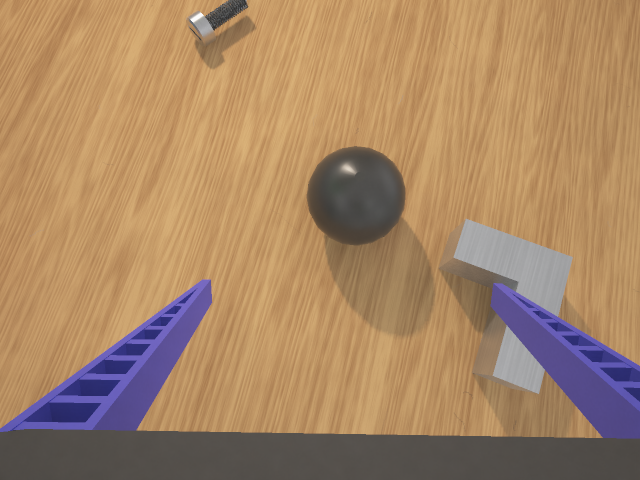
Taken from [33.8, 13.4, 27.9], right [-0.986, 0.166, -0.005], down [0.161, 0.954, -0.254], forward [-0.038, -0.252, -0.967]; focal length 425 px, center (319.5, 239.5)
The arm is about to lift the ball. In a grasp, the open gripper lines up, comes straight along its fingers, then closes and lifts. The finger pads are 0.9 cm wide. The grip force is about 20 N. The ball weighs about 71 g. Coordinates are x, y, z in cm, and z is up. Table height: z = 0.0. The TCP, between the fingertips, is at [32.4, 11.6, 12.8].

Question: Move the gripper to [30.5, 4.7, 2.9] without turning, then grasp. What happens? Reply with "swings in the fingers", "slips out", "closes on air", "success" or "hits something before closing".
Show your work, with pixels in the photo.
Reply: Open fingertips: [270, 199] and [430, 201]
Their height above the table: 2.9 cm
Way in: clear.
The fingers overlap it by 3.0 cm from their tips.
Width at the pads: 6.0 cm
Once gripped, the pads press on it head-on.
Weight: about 71 g
Center of mass: [355, 196]
The pads can hold that.
Answer: success

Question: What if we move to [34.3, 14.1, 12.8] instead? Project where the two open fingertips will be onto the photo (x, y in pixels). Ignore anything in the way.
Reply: [165, 372] and [458, 377]

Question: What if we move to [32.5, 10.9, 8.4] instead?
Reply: [231, 291] and [448, 293]
